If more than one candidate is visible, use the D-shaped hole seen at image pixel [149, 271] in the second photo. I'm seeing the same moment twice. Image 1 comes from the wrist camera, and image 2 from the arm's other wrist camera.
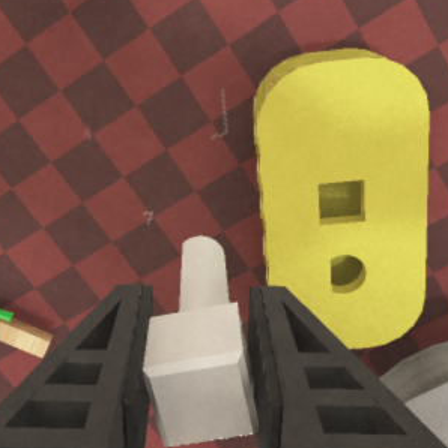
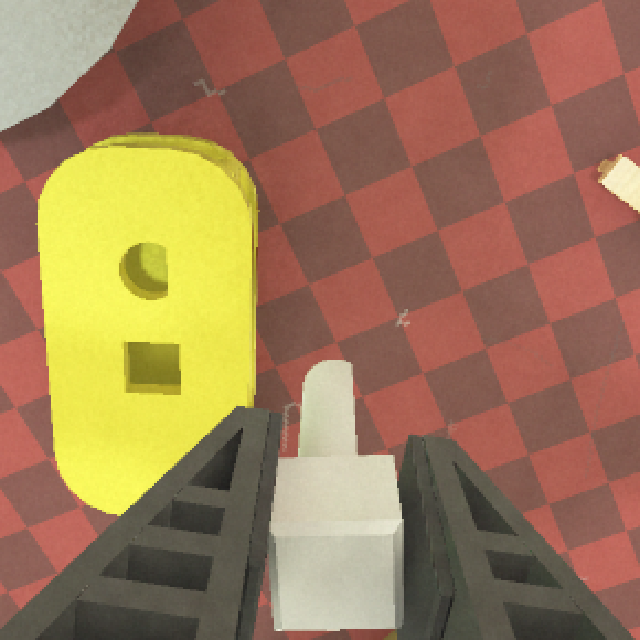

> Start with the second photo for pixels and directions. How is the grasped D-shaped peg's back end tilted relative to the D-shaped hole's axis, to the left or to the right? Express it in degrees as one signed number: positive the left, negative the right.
+1
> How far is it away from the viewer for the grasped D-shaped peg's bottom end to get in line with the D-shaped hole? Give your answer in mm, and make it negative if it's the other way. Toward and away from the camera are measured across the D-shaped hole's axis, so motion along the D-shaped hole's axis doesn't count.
-7
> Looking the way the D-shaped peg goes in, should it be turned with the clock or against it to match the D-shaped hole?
With it
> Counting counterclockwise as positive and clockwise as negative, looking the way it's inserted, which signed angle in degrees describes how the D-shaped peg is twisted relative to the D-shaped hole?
6°
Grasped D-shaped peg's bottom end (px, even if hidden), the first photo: (200, 256)
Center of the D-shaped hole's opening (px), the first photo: (343, 274)
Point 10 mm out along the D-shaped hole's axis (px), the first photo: (354, 298)
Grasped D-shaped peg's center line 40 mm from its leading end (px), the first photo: (202, 389)
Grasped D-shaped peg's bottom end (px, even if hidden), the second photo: (334, 385)
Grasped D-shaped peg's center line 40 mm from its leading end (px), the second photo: (336, 561)
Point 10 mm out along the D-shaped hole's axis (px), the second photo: (135, 292)
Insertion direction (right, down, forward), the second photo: [0.01, -0.33, 0.94]
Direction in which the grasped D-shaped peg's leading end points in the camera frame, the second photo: [0.03, -0.34, 0.94]
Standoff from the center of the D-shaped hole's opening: 11 mm
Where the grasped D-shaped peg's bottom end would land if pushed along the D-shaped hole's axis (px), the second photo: (333, 355)
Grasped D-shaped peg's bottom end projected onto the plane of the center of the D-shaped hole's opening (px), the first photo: (201, 232)
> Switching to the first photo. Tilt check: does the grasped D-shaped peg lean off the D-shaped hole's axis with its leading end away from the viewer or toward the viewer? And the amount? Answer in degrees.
0 degrees
